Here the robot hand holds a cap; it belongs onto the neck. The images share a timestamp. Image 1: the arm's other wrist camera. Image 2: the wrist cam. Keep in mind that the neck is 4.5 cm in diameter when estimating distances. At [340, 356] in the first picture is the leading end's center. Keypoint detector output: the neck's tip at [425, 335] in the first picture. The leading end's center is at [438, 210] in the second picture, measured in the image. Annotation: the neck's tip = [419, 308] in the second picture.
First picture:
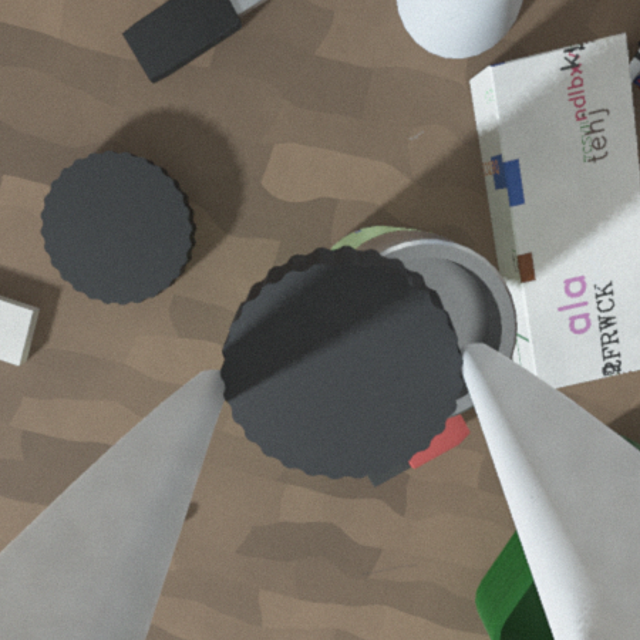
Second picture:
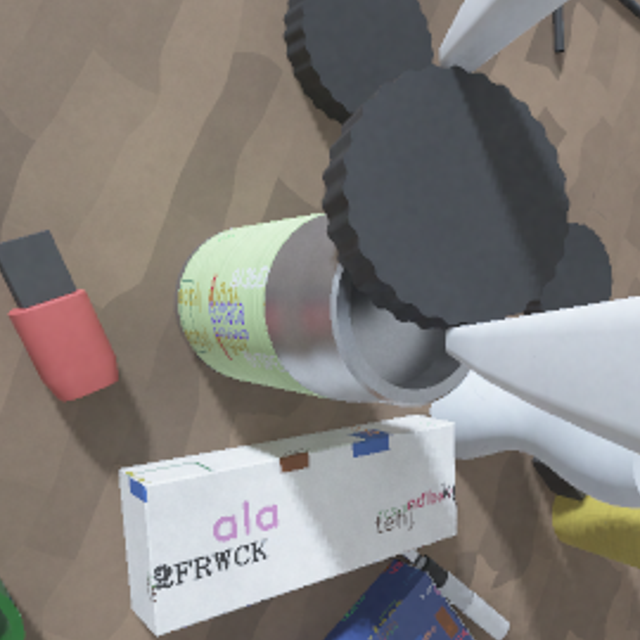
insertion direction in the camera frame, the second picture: [-0.66, -0.09, 0.75]
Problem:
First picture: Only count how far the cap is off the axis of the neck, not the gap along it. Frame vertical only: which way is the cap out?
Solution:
Toward the bottom
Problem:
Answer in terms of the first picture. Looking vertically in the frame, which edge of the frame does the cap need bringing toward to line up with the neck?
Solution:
The top edge
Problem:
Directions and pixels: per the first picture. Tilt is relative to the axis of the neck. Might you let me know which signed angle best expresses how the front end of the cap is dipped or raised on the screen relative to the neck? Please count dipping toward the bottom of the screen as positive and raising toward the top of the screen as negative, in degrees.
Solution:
-13°
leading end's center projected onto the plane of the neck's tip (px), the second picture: [420, 213]
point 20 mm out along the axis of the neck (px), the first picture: [444, 352]
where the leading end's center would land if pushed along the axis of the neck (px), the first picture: [338, 350]
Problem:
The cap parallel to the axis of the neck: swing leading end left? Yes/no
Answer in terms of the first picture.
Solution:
yes
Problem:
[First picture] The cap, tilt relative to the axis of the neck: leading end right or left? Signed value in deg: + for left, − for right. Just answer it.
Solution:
-4
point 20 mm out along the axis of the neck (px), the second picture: [480, 309]
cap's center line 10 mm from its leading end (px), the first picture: [340, 375]
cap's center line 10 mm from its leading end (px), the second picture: [461, 199]
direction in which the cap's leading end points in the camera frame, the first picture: [0.07, -0.44, 0.89]
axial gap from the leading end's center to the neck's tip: 6 mm
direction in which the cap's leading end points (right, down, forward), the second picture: [-0.49, 0.02, 0.87]
